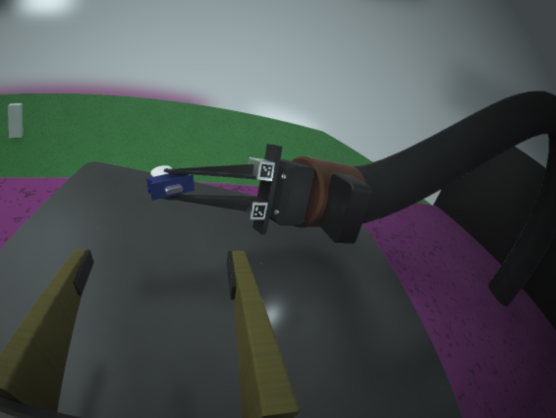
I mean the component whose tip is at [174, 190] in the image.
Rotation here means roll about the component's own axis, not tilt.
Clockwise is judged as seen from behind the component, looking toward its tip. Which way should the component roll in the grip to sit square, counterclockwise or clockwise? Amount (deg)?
counterclockwise, 15°
